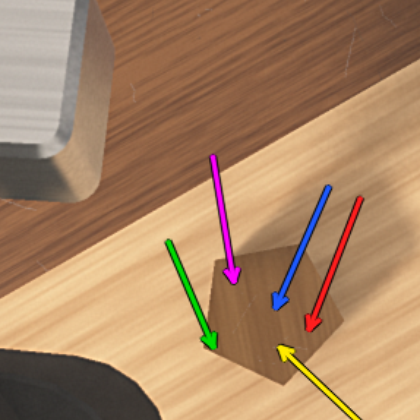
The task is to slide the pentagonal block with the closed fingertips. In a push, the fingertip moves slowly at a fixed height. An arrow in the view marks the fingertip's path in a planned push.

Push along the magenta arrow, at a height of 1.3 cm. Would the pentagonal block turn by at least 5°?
Yes.

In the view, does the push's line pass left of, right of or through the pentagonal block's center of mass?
Left of it

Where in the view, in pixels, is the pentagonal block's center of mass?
[270, 310]

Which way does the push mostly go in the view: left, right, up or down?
down

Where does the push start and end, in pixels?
From [212, 156] to [233, 281]
